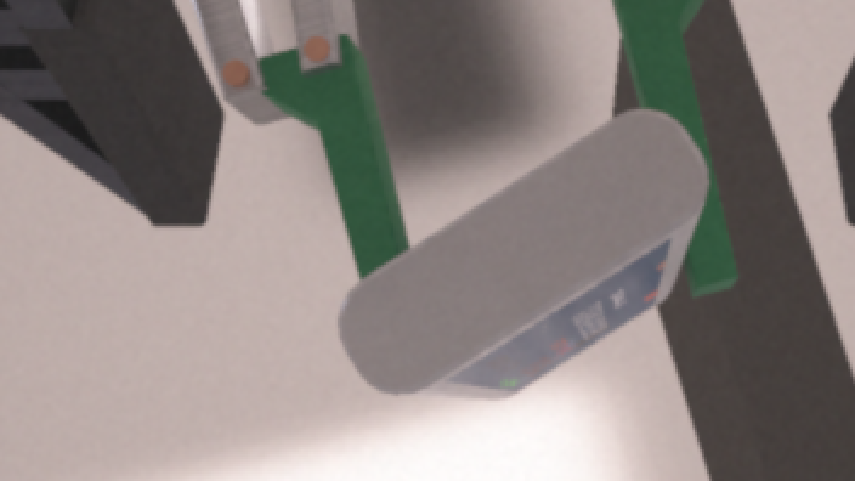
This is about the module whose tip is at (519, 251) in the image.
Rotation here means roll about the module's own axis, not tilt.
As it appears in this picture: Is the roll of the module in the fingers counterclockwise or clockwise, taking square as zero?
counterclockwise
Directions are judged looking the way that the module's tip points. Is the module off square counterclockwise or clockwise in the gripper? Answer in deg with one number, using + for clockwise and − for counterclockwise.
18
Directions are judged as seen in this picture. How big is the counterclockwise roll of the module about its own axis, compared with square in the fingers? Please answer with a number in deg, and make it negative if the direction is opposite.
18
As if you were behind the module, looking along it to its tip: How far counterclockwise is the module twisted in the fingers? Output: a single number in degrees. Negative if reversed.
-18
